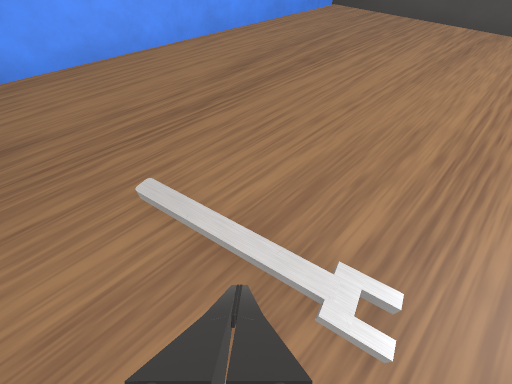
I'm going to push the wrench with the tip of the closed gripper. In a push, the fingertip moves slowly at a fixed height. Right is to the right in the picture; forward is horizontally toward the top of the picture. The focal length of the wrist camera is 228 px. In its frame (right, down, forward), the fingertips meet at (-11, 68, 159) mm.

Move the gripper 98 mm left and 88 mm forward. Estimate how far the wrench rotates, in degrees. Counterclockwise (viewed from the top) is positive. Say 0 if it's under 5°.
0
